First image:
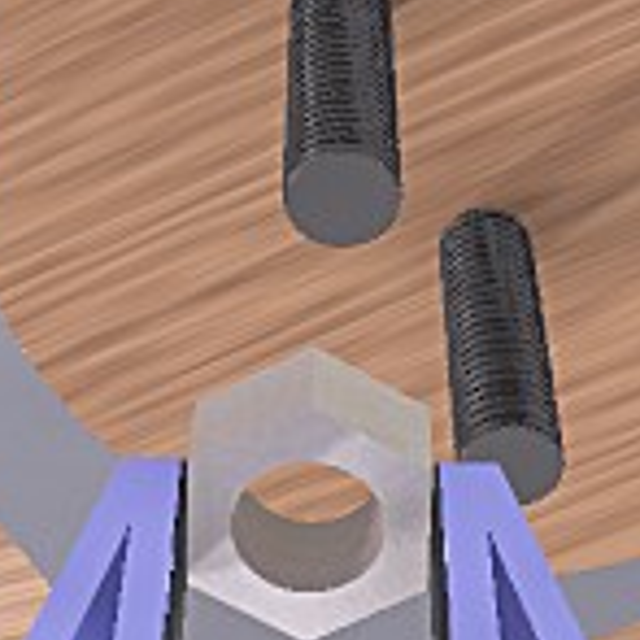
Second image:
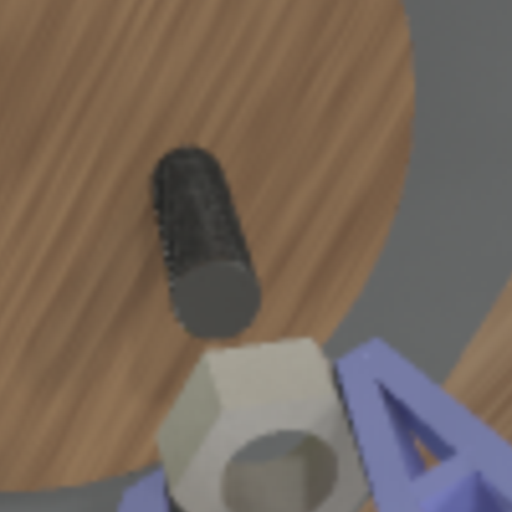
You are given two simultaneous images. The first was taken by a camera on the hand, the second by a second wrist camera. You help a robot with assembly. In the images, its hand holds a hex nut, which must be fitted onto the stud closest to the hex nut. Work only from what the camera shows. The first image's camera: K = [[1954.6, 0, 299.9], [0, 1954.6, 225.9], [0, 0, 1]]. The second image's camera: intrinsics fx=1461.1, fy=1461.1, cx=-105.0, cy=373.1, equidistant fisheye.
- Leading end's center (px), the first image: [311, 460]
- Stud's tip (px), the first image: [342, 201]
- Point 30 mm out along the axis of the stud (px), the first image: [343, 435]
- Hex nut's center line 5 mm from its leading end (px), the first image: [309, 499]
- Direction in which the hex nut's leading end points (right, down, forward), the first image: [0.03, -0.42, 0.91]
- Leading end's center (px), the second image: [258, 418]
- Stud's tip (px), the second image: [217, 302]
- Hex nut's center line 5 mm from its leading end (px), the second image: [270, 453]
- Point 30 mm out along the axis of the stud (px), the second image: [250, 449]
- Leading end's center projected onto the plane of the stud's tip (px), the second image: [222, 275]
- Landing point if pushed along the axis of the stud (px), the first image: [314, 223]
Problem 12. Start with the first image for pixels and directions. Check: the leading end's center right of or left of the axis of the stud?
Left
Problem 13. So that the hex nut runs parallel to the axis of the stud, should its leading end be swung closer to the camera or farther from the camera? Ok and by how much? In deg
Closer, 8.5 degrees
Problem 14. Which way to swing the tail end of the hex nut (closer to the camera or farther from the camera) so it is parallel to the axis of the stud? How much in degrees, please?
Farther, 8.5 degrees
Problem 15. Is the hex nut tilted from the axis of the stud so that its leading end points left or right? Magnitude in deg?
Right, 0.6 degrees
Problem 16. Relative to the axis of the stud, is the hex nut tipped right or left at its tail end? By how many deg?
Left, 0.6 degrees
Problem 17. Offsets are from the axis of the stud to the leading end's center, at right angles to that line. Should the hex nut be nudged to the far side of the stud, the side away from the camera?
No
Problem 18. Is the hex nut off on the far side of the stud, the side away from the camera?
Yes
